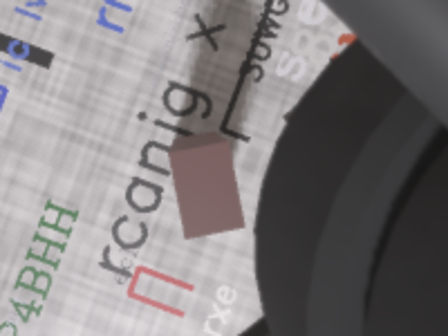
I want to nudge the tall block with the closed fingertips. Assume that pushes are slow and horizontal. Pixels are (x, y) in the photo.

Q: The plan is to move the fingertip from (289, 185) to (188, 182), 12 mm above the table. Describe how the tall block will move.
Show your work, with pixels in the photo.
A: In the photo, it goes mostly left.
The center of mass is at (202, 174). Projected to the push's height, it's at (200, 166).
The push's line passes below the center of mass.
Pushing left, below the center of mass, turns it clockwise.
Answer: It slides, and turns clockwise by about 60° (seen from above).
